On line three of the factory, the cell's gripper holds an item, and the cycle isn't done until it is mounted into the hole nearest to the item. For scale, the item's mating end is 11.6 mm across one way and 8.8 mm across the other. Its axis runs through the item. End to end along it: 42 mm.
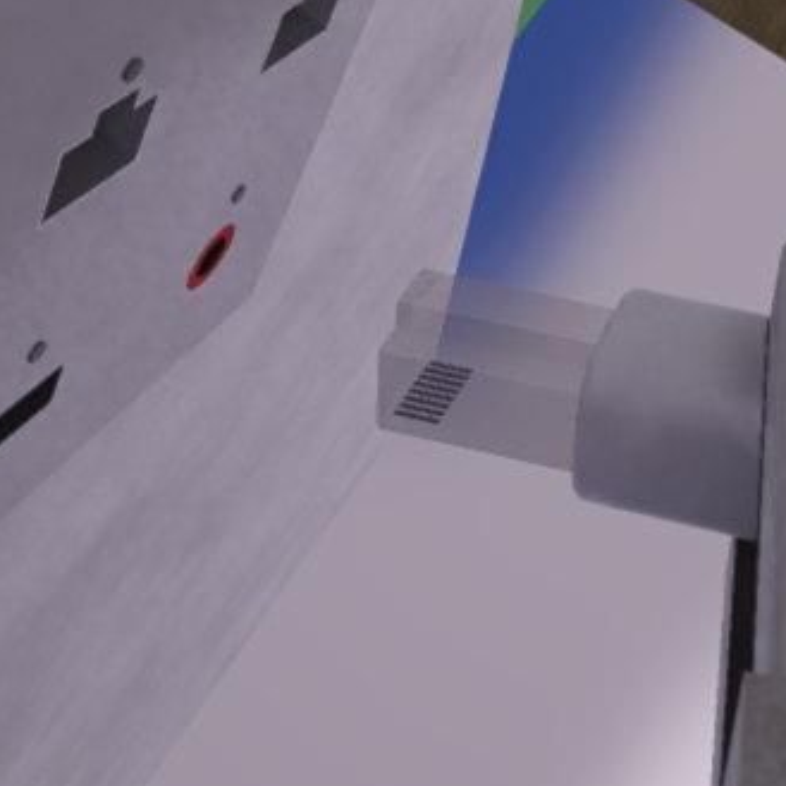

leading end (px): (406,348)
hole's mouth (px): (100,157)
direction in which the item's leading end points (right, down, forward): [-0.97, -0.20, 0.13]
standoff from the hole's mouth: 26.7 mm
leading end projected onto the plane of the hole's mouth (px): (100,156)
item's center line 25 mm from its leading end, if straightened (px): (694,528)
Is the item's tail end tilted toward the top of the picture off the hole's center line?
yes
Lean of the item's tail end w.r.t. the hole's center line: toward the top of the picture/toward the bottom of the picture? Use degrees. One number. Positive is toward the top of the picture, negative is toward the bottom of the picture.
19
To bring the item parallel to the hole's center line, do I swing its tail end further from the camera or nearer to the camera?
further
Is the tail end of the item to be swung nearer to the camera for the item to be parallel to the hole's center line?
no
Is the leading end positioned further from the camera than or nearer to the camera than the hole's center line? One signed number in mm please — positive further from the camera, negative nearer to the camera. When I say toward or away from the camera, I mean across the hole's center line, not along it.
0.0
